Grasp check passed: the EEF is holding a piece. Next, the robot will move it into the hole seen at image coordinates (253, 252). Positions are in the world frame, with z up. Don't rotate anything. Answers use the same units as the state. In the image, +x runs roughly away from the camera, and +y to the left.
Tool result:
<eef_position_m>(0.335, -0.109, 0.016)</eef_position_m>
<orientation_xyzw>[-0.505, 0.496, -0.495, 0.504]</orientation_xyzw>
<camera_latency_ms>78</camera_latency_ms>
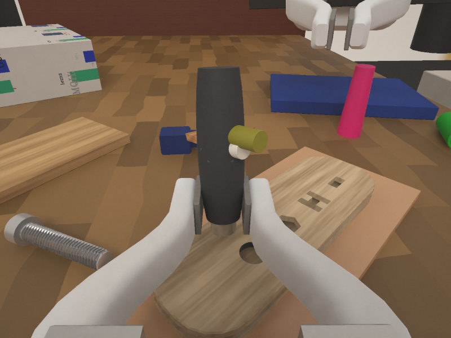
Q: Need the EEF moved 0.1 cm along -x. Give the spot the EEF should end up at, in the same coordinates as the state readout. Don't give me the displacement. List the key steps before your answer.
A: Now at (0.335, -0.109, 0.016)
Move by (-0.001, 0.000, 0.000)
x: 0.335 - 0.001 = 0.334
y: -0.109 + 0.000 = -0.109
z: 0.016 + 0.000 = 0.016
Answer: (0.334, -0.109, 0.016)

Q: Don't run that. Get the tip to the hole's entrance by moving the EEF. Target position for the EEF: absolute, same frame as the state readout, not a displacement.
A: (0.331, -0.119, 0.009)
